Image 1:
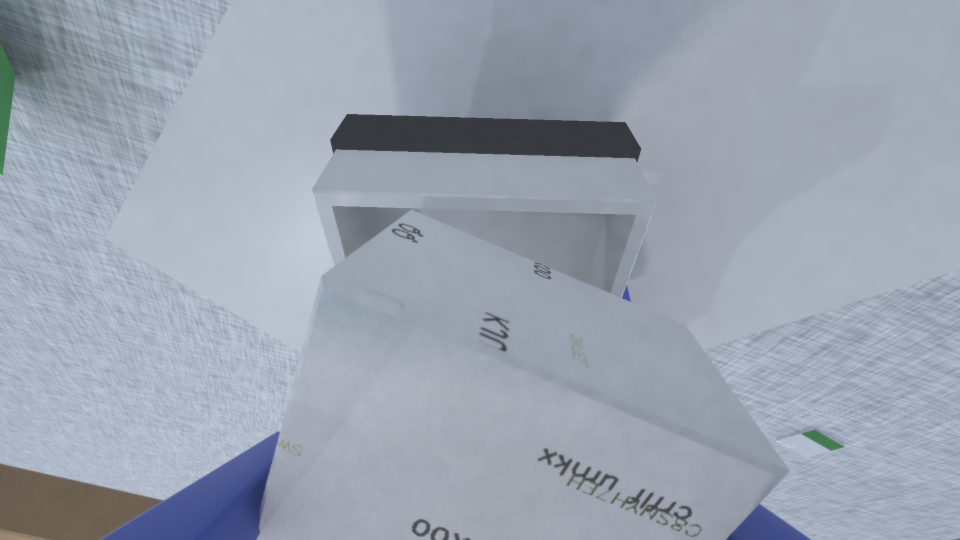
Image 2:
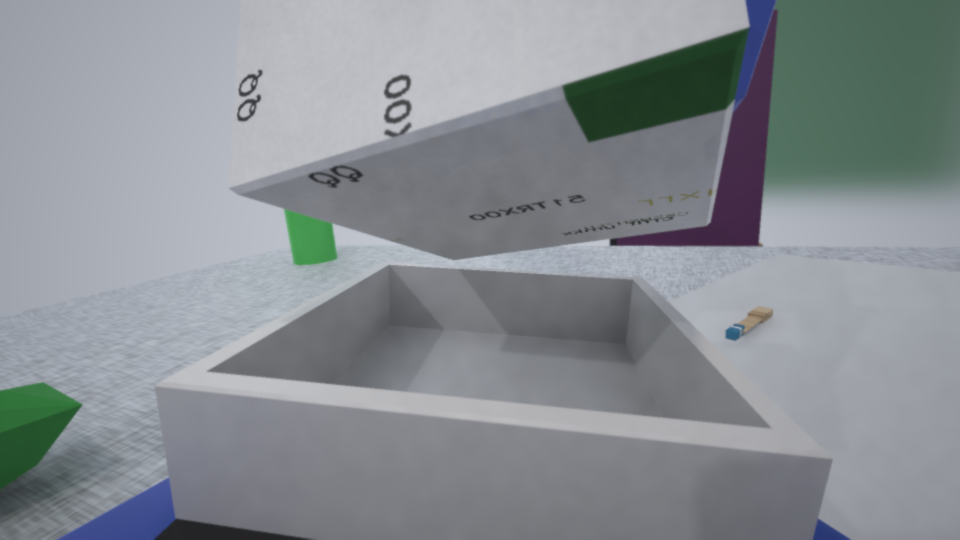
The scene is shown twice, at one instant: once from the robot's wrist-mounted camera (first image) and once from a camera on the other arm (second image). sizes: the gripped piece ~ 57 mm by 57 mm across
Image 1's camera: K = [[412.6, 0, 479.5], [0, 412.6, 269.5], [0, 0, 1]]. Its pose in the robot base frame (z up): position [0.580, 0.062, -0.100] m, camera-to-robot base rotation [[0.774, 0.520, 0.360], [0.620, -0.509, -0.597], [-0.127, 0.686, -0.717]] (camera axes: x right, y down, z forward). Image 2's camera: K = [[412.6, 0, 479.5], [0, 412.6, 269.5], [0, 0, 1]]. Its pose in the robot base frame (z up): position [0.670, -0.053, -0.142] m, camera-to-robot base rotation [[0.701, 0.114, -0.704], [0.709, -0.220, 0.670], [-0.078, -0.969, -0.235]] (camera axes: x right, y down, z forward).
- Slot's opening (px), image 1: [480, 312]
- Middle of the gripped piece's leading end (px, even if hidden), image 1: [493, 378]
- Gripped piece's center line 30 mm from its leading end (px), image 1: [473, 495]
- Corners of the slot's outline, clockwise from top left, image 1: [331, 205], [636, 214], [579, 383], [376, 377]
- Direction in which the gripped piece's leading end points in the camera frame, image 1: [0.13, -0.34, 0.93]
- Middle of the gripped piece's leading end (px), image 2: [516, 213]
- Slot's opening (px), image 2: [493, 309]
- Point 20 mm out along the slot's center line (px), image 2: [498, 193]
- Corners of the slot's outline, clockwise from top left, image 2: [205, 371], [388, 264], [633, 279], [772, 428]
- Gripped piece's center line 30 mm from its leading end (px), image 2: [507, 45]
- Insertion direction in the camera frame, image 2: [-0.03, 0.97, 0.22]
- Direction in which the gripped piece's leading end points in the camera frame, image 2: [0.04, 0.99, -0.17]
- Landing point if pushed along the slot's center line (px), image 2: [511, 315]
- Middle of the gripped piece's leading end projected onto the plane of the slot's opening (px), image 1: [493, 318]
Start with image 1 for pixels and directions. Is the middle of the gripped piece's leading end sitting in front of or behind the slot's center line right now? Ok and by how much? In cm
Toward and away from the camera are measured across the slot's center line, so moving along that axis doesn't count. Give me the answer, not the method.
Behind, 0.23 cm
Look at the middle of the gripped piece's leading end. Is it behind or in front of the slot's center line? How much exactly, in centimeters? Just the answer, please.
Behind, 0.23 cm
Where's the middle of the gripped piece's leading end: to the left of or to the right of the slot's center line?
Right
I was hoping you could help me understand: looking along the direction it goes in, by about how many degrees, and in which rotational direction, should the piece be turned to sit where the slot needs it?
19° counterclockwise
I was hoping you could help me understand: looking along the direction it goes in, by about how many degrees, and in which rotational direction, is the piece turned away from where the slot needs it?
19° clockwise
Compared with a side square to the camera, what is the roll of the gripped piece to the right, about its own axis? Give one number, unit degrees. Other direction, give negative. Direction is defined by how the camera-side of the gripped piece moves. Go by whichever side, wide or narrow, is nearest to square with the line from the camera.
+14
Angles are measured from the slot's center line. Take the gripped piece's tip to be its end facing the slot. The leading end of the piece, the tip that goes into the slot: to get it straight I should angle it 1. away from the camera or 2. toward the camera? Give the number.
2
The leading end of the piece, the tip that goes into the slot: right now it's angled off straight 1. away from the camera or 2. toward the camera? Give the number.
1
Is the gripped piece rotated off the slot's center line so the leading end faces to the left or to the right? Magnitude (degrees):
Right, 6 deg
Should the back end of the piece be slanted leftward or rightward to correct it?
It should be slanted rightward.
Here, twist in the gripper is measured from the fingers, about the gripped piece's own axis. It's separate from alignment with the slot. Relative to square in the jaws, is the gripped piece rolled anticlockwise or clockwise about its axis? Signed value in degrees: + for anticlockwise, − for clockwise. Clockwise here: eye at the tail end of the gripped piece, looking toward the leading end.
-20
